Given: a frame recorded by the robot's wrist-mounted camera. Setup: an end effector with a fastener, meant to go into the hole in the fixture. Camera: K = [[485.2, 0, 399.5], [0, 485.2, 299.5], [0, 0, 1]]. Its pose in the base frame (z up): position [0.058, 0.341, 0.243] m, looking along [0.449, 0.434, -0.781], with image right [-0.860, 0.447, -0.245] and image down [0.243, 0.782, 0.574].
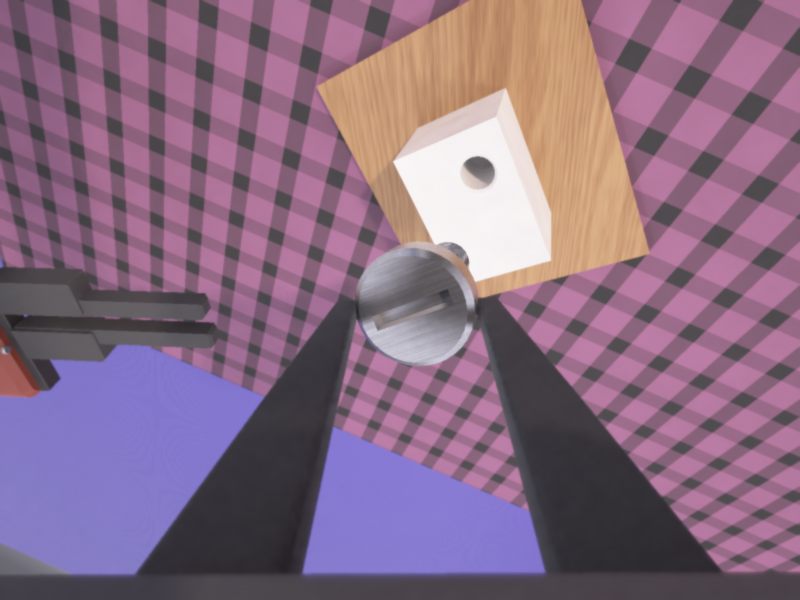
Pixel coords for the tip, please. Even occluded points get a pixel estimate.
(447, 263)
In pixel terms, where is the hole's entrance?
(477, 174)
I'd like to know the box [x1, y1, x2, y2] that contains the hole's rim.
[459, 156, 494, 190]
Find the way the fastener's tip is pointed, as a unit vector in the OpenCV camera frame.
[0.25, -0.27, 0.93]
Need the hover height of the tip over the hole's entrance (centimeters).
8.43 cm
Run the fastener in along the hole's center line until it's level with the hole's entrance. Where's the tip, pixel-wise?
(476, 174)
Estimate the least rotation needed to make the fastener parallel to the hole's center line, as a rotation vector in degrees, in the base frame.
[-17, 8, 0]
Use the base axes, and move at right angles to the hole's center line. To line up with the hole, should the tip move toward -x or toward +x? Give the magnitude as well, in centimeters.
-x, 0.01 cm
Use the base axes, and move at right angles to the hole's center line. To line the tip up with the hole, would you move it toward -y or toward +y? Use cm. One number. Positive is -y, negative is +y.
0.00
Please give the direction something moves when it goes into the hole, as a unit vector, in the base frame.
[0.00, 0.00, -1.00]
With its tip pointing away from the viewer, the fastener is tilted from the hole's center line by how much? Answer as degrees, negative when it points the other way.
19
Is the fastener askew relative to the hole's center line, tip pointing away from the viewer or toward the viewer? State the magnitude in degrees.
Away, 19°
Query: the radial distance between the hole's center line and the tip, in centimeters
0.01 cm
